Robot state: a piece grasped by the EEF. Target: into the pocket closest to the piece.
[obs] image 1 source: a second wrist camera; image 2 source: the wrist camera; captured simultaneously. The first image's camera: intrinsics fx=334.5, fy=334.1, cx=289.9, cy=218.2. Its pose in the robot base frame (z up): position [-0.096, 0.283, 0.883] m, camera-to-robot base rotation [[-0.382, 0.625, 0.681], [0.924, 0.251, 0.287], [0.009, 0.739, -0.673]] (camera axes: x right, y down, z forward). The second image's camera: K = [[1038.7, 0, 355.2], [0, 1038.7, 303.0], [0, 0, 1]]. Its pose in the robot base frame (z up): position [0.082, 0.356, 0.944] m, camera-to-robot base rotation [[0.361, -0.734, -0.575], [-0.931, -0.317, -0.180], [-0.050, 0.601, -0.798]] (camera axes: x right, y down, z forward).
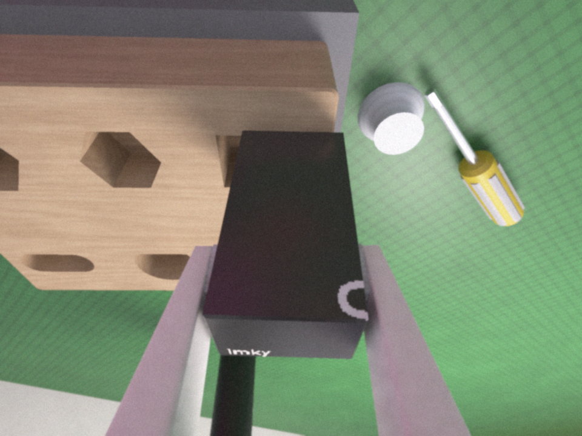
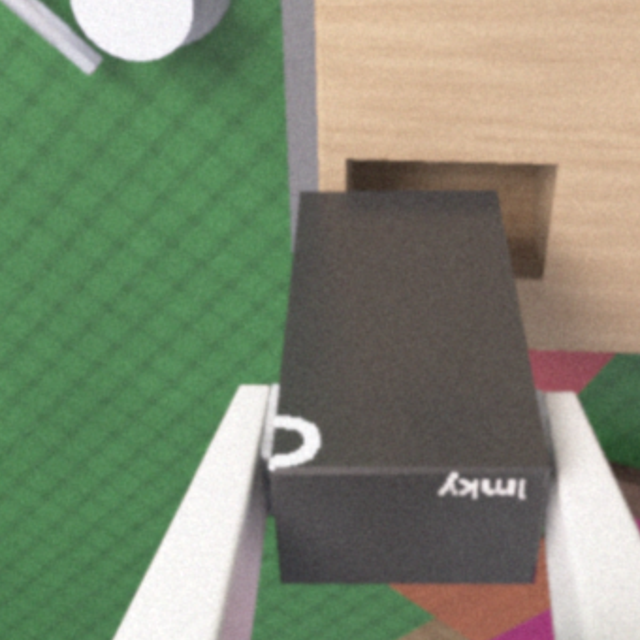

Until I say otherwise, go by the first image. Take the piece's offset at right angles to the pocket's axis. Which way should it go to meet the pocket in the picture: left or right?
Left
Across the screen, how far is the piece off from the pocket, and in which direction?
9.3 mm to the right
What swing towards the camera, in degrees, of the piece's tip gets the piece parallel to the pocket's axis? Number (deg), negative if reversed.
-1
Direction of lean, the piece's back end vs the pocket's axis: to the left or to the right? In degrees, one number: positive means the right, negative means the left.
-2
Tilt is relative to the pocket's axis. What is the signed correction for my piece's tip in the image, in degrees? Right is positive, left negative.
-2°
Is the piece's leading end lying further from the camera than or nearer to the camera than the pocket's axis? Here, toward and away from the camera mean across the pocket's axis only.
nearer
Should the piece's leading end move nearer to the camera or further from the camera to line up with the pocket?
further
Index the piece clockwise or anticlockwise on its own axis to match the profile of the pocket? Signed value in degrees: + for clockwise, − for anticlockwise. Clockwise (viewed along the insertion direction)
+1
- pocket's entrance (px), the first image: (268,163)
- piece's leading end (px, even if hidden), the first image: (292,156)
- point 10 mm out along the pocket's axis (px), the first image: (267,180)
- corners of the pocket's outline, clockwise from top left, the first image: (215,135), (320,136), (314,188), (224,187)
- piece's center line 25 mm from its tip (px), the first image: (290,202)
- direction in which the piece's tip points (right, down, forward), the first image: [0.03, -0.75, 0.66]
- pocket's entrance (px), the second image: (447,221)
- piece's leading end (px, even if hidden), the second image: (397,242)
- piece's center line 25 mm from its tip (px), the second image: (400,320)
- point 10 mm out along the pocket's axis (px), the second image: (448,250)
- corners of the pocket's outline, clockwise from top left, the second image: (345,158), (558,163), (542,279), (345,273)
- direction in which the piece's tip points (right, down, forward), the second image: [0.01, -0.59, 0.81]
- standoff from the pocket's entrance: 0.9 mm
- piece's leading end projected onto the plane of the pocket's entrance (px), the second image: (397,239)
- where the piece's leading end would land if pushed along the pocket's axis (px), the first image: (292,155)
